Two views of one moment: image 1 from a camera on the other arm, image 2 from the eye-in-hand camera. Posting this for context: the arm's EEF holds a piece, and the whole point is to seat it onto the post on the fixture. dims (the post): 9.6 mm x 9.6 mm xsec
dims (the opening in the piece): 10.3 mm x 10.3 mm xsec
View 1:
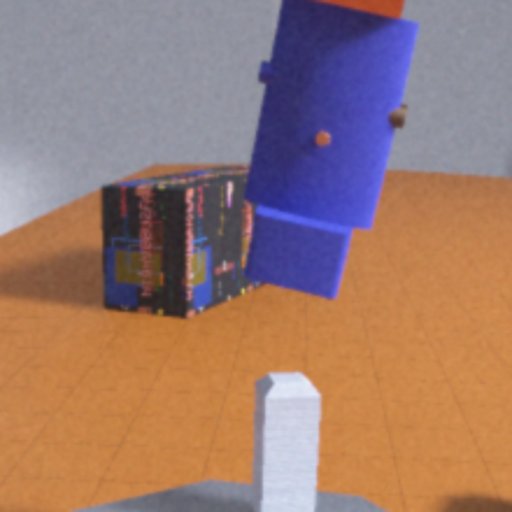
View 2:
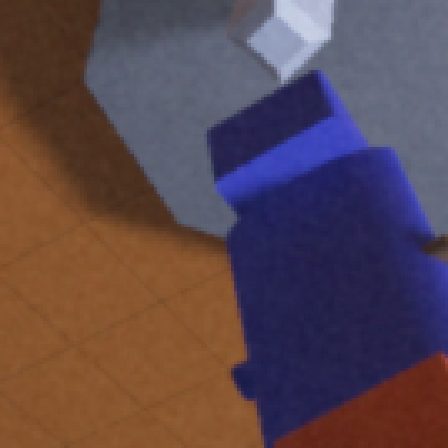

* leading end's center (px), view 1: (293, 275)
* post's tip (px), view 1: (287, 377)
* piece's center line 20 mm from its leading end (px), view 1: (319, 158)
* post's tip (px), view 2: (277, 42)
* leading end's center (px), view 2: (293, 146)
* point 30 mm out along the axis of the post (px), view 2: (254, 164)
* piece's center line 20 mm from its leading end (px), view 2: (326, 248)
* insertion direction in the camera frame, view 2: [-0.06, -0.61, 0.79]
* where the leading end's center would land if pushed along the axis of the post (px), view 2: (303, 73)
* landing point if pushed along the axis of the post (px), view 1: (289, 387)
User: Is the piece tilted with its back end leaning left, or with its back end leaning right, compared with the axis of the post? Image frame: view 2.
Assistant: right
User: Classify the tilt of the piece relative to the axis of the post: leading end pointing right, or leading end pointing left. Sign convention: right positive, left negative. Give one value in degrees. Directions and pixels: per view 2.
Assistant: -13
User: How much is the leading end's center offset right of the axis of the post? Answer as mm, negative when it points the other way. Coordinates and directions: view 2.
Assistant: 4
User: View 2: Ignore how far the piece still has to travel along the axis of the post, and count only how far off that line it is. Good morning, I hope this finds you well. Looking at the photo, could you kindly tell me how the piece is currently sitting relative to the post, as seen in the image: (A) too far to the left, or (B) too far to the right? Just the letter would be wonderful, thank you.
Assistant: B
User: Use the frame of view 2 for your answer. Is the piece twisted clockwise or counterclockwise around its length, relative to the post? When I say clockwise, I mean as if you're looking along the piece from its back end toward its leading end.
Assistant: clockwise
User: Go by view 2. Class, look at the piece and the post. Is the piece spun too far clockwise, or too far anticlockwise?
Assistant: clockwise
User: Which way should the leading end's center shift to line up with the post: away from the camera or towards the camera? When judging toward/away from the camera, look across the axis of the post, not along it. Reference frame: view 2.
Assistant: towards
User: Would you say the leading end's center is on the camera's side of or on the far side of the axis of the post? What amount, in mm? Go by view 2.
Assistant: 4 mm to the far side
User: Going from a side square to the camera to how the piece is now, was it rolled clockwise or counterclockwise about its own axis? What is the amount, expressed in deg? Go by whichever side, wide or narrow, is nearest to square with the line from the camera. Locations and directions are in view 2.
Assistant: 15° counterclockwise
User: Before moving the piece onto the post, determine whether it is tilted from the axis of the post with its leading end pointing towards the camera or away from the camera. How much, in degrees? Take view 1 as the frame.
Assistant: 8° away
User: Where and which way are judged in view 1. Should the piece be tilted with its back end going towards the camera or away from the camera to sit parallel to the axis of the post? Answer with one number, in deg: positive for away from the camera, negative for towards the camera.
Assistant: 8
